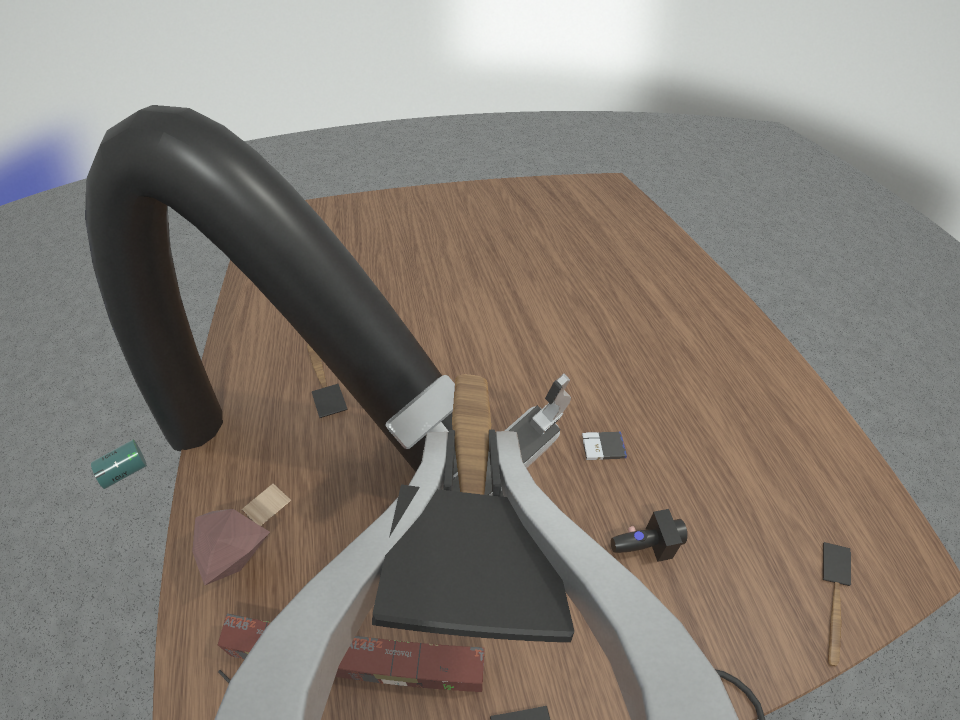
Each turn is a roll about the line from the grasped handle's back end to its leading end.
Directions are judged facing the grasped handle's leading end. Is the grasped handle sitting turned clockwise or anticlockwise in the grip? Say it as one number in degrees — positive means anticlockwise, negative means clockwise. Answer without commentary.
8
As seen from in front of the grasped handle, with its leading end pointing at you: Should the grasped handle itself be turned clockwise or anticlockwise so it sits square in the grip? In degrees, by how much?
clockwise, 8°
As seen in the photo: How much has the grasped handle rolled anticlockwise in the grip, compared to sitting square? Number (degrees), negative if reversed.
-8
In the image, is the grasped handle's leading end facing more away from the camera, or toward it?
away
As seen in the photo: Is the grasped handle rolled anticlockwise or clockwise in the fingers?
clockwise
